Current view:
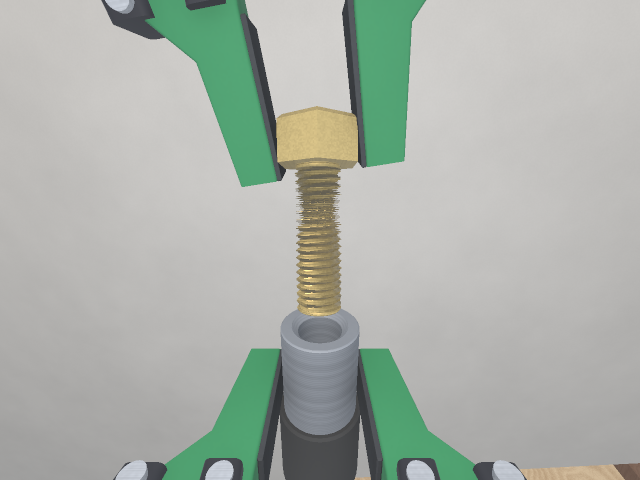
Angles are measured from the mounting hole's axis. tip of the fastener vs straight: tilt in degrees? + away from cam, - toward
-11°
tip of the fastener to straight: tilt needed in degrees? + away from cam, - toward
+11°
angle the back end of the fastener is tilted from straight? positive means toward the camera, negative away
-11°
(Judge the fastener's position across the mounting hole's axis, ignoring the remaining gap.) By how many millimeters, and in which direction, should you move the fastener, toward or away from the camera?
1.4 mm away from the camera
